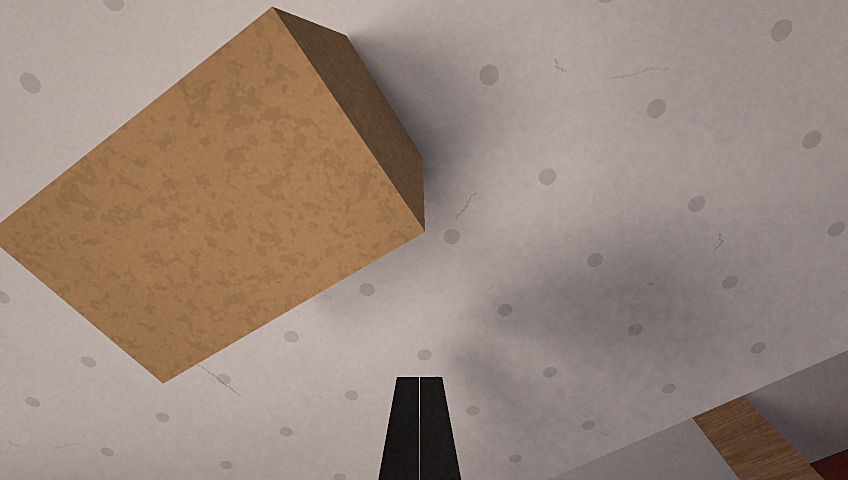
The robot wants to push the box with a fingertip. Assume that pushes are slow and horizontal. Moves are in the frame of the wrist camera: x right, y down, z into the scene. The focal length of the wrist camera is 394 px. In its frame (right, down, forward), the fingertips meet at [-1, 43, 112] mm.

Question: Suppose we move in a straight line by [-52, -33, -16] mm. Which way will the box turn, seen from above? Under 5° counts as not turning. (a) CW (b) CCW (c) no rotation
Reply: a
